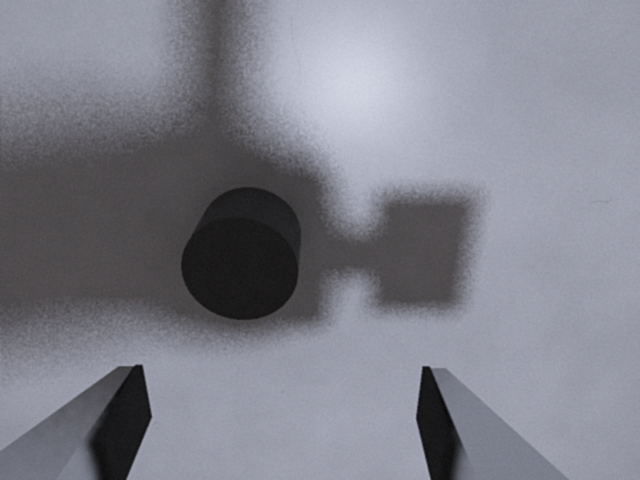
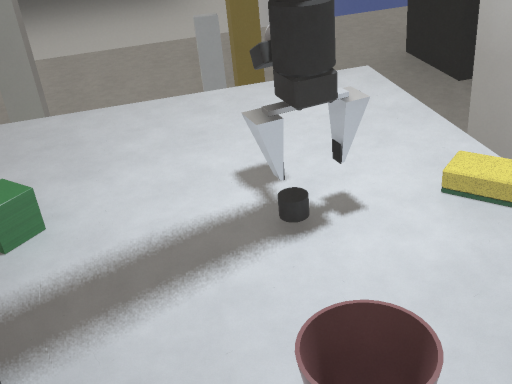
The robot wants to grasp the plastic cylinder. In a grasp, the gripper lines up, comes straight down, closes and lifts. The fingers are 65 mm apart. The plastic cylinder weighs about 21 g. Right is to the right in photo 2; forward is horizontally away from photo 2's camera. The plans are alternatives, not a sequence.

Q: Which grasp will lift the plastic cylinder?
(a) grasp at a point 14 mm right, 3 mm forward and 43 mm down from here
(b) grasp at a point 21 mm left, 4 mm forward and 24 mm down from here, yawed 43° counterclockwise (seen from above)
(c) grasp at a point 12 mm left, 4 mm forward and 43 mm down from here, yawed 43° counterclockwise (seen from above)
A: (c)

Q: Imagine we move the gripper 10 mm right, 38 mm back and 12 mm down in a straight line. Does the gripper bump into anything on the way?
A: No

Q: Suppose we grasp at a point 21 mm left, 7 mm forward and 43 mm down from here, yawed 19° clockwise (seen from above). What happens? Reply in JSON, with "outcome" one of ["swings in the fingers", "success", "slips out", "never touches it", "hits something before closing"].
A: {"outcome": "success"}

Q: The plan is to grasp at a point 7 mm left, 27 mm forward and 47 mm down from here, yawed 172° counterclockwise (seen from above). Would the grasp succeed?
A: No.

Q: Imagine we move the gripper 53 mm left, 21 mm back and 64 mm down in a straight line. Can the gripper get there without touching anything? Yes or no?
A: No

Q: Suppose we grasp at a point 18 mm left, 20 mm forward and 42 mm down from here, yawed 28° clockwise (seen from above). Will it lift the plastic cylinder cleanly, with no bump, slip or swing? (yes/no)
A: yes

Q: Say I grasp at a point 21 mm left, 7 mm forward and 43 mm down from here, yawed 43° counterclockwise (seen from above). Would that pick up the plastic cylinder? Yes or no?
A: Yes

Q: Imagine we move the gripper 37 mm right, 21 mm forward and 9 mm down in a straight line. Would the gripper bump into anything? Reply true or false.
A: false

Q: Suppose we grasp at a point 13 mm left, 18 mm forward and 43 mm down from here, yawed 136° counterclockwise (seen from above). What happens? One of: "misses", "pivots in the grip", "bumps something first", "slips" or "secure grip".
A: secure grip

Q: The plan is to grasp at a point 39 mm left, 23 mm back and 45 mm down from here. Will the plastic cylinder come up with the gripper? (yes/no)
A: no

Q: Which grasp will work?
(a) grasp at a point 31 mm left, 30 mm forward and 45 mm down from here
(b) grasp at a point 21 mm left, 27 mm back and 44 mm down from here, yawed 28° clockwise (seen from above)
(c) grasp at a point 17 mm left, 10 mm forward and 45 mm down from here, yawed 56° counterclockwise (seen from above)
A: (c)
